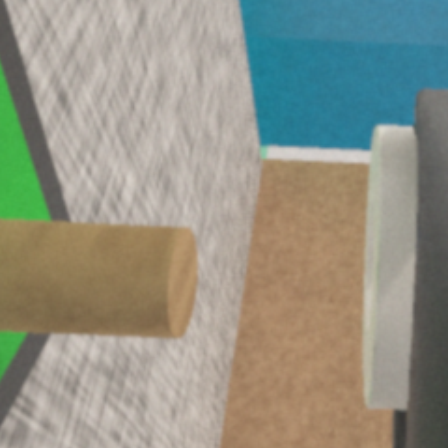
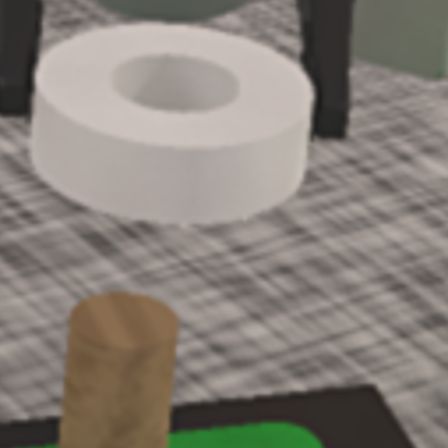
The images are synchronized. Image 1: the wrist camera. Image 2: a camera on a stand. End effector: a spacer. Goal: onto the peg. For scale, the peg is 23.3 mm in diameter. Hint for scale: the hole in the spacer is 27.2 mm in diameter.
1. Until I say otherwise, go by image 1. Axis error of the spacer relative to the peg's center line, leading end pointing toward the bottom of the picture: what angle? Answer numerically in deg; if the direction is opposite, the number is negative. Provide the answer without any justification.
1
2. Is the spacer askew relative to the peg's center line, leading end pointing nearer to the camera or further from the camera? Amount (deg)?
Nearer, 1°
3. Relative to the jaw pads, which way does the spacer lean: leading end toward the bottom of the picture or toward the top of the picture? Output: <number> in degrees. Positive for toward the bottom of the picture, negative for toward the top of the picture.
0
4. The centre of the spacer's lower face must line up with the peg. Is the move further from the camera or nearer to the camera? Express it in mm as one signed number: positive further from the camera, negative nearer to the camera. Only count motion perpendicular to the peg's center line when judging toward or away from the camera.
2
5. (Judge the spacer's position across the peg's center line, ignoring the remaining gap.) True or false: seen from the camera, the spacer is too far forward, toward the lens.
True
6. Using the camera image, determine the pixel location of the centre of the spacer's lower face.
[369, 264]
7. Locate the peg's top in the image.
[184, 282]
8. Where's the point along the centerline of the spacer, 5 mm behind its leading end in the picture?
[393, 265]
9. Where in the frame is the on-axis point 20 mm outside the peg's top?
[279, 286]
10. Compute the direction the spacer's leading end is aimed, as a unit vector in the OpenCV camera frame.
[-1.00, -0.04, -0.02]
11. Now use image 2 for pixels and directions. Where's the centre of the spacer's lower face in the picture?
[167, 158]
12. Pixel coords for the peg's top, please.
[124, 319]
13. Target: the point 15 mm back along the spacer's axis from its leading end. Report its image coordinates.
[174, 93]
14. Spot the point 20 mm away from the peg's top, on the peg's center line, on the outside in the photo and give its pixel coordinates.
[132, 235]
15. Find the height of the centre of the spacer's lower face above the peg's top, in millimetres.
39 mm
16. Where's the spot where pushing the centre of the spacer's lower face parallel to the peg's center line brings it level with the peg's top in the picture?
[152, 322]
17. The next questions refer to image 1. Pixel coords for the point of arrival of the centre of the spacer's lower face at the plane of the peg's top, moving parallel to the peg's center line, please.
[183, 255]
